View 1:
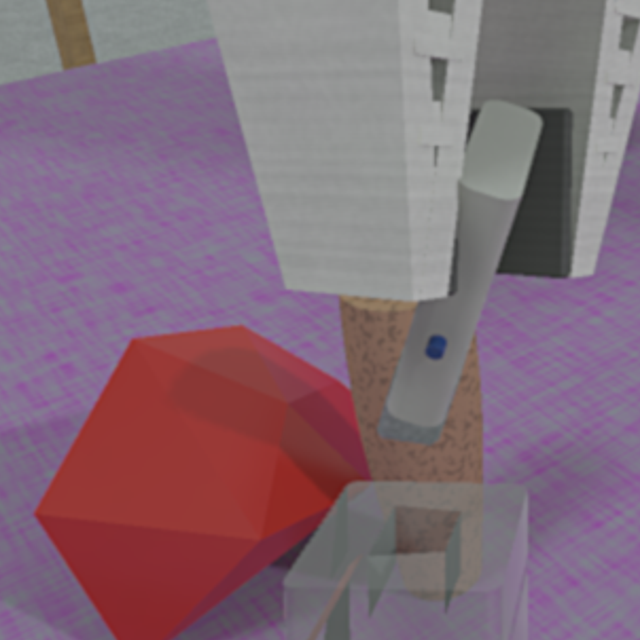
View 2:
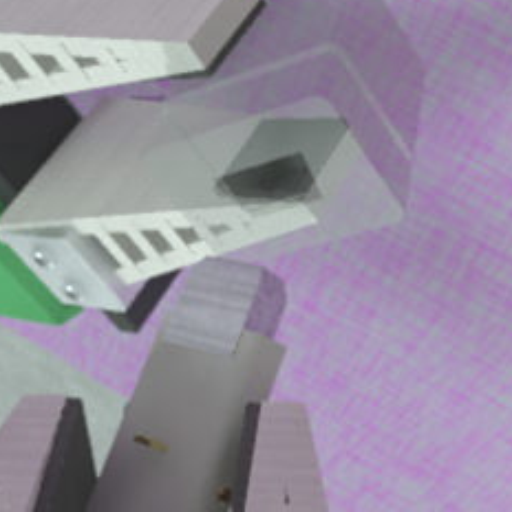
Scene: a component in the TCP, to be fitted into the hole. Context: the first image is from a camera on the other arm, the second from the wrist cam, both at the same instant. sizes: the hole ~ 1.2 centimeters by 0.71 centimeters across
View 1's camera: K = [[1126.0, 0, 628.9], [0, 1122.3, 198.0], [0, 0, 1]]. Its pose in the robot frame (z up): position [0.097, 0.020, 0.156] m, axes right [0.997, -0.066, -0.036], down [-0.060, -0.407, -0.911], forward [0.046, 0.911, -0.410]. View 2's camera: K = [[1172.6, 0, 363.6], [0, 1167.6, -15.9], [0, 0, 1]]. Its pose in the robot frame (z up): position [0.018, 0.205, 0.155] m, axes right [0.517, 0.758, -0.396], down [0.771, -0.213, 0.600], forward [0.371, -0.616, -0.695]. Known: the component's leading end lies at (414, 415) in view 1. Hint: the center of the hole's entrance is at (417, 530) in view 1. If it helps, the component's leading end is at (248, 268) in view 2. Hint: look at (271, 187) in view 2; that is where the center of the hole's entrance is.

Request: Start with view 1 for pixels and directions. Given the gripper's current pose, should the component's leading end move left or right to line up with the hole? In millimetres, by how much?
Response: 0 mm
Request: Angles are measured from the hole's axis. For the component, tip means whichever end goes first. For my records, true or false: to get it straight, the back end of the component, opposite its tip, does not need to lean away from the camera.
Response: False
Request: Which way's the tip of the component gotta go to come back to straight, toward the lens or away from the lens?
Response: Toward
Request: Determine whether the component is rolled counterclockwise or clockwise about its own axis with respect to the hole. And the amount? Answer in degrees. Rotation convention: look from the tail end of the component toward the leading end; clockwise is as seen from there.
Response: Counterclockwise, 1 degree
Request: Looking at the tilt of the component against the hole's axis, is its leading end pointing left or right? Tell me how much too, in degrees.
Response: Left, 13 degrees
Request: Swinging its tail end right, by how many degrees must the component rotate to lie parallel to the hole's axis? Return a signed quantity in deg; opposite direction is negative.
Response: -13
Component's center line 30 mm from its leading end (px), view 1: (493, 172)
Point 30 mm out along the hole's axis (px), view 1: (413, 235)
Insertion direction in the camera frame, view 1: [-0.01, 0.99, 0.14]
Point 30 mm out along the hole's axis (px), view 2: (206, 418)
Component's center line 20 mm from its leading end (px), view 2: (173, 463)
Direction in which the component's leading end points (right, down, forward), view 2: [0.32, -0.86, 0.40]
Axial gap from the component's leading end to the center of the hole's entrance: 12 mm
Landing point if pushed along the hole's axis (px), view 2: (271, 187)
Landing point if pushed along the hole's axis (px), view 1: (416, 530)
